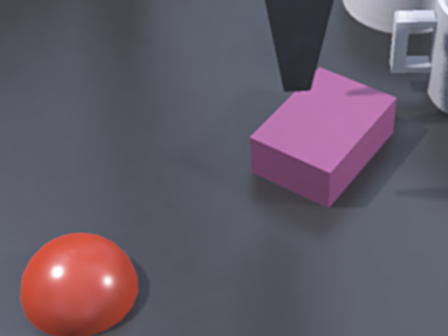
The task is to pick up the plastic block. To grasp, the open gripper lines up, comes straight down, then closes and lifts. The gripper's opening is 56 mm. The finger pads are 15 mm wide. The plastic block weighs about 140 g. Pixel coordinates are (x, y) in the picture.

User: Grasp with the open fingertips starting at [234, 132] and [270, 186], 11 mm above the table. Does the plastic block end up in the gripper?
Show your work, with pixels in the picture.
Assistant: Way in: clear.
The fingers overlap it by 20 mm from their tips.
They meet a corner or a slope.
That's too steep for friction to hold.
Answer: No.
